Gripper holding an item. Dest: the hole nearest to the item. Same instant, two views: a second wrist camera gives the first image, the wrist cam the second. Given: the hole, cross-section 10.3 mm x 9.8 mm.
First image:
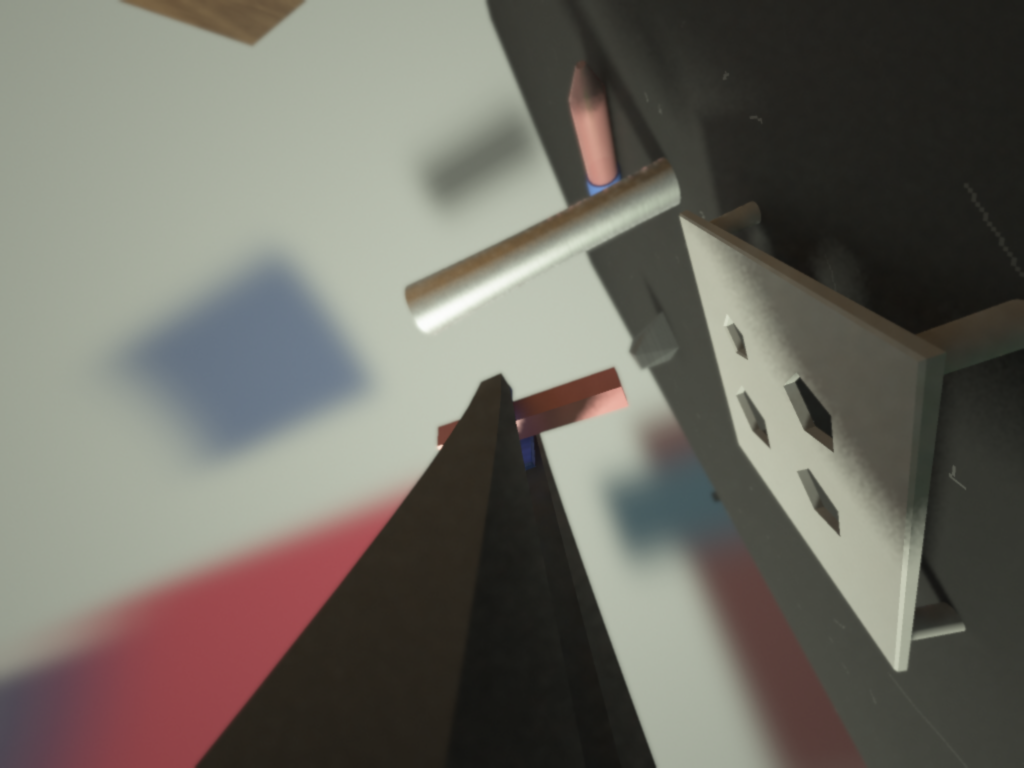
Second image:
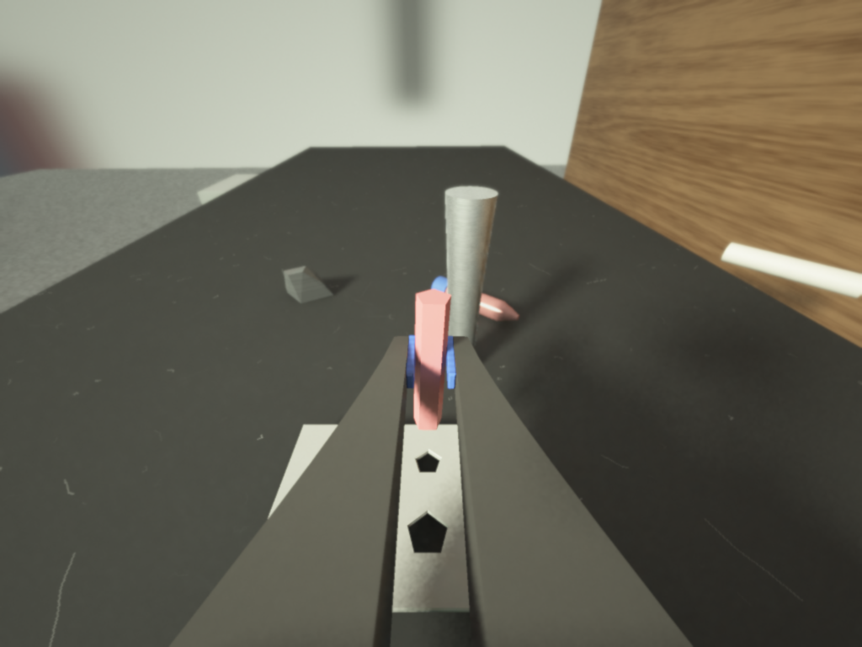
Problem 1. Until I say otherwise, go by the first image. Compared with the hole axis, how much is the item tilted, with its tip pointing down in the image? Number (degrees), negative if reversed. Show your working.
Tip at [621, 385]
20 mm back along its center line: [545, 410]
If it were straight, that would be at [546, 415]
The difference has a component of 5.0 px up in the image
At about 3.91 px/mm, that's 5.0 / 3.91 = 1.3 mm
Its tail end leans asin(1.3 / 20) = 4° that way, so its tip points down in the image
=> 4
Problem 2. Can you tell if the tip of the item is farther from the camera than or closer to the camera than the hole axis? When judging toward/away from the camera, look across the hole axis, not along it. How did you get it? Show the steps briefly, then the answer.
The first image: tip at [621, 385], hole at [735, 337]
The second image: tip at [427, 420], hole at [428, 461]
Let g be the gap along the axis, d the offset away from the first image's camera, and s the offset downward in the first image
s ≈ 0.7 mm
In the first image it looks 26.1 mm out along the axis: 0.97 g + 0.25 d = 26.1
In the second image it looks 0.0 mm across the axis (right is positive): -0.6 d - 0.8 s = 0.0
Solving: g = 27.1 mm, d = -0.9 mm
=> Closer
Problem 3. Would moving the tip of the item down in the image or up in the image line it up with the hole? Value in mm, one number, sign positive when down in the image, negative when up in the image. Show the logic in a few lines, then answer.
Tip at [621, 385], hole at [735, 337]
Gap along the axis ≈ 27.2 mm
Pushed straight in, it lands at [737, 339]
Its miss has a component of 3.0 px down in the image
Scale that way ≈ 4.44 px/mm
Offset = 3.0 / 4.44 = 0.7 mm
=> -0.7
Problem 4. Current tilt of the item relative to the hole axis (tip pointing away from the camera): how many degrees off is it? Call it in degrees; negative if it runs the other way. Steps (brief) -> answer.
Tip at [621, 385]
20 mm back along its center line: [545, 410]
If it were straight, that would be at [546, 415]
The difference has a component of 0.3 px farther from the camera
At about 0.81 px/mm, that's 0.3 / 0.81 = 0.4 mm
Its tail end leans asin(0.4 / 20) = 1° that way, so its tip points closer to the camera
=> -1
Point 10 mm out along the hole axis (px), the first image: [691, 355]
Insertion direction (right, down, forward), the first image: [0.89, -0.38, -0.26]
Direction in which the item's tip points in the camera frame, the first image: [0.90, -0.32, -0.28]
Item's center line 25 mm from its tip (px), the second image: [430, 366]
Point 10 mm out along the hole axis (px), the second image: [428, 446]
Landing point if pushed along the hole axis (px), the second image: [428, 464]
